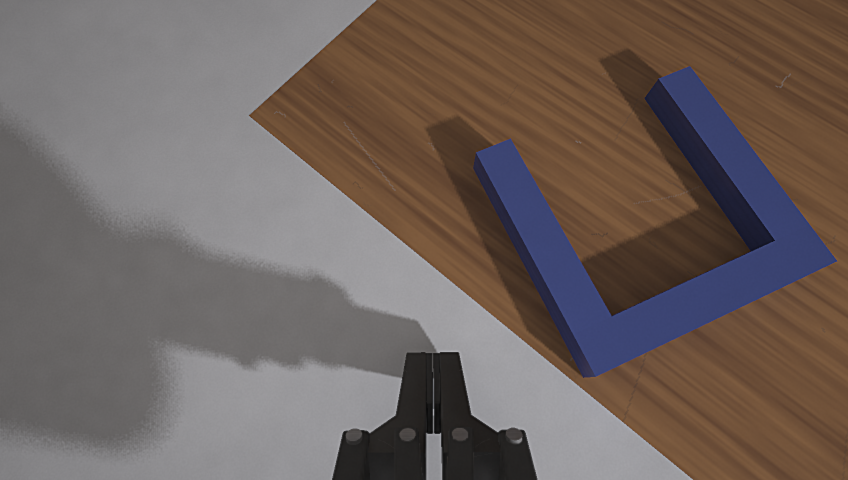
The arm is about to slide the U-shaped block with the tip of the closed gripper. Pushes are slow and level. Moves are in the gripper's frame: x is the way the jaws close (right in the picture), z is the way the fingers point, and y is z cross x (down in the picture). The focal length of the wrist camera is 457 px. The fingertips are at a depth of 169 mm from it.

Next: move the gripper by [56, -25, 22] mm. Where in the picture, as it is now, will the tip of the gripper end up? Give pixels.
[575, 278]

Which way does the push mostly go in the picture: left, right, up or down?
right

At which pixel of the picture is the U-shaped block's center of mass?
[655, 234]

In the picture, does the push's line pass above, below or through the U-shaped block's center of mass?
Through it

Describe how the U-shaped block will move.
It slides along with almost no turn.

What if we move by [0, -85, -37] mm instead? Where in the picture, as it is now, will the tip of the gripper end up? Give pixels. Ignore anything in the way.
[430, 169]

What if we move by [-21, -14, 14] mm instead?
[378, 314]
